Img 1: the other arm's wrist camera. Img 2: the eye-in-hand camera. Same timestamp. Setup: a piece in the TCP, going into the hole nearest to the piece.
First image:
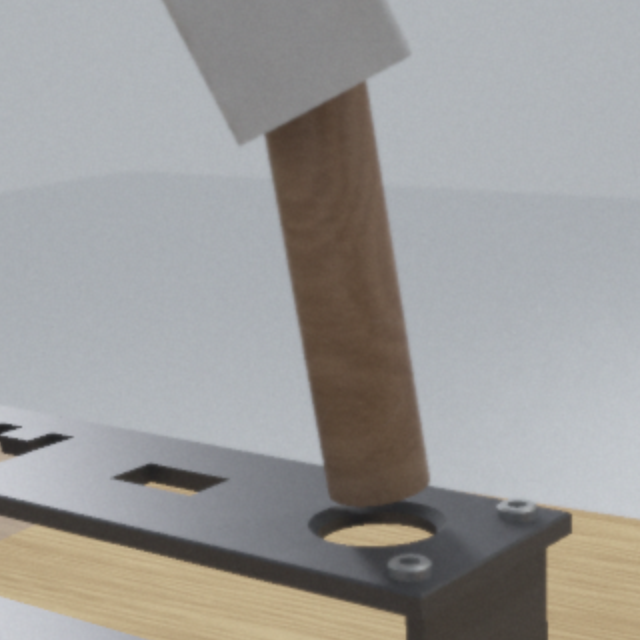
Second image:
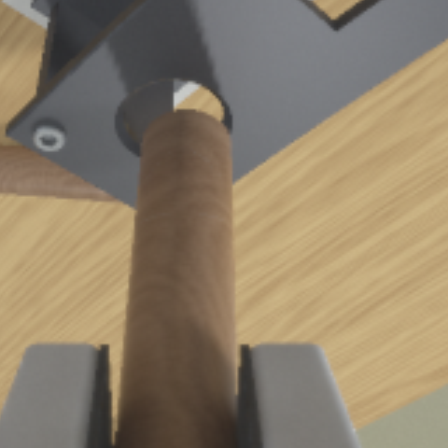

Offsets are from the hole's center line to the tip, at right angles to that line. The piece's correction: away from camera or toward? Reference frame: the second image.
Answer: Toward the camera.

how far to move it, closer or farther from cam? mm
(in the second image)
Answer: closer, 0.7 mm

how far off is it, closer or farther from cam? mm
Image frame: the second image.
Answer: farther, 0.7 mm

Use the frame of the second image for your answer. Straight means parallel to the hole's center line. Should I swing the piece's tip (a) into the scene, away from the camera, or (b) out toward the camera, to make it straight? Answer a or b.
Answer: b

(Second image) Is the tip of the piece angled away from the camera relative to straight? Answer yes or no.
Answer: yes

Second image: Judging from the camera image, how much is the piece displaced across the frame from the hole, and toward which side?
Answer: 2.1 mm toward the right

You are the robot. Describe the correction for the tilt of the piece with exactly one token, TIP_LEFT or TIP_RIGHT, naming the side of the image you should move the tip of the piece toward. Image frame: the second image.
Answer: TIP_LEFT

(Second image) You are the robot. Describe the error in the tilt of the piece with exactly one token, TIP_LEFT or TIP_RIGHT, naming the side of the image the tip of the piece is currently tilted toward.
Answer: TIP_RIGHT

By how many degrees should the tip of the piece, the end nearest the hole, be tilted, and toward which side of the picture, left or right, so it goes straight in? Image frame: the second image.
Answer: 2° to the left
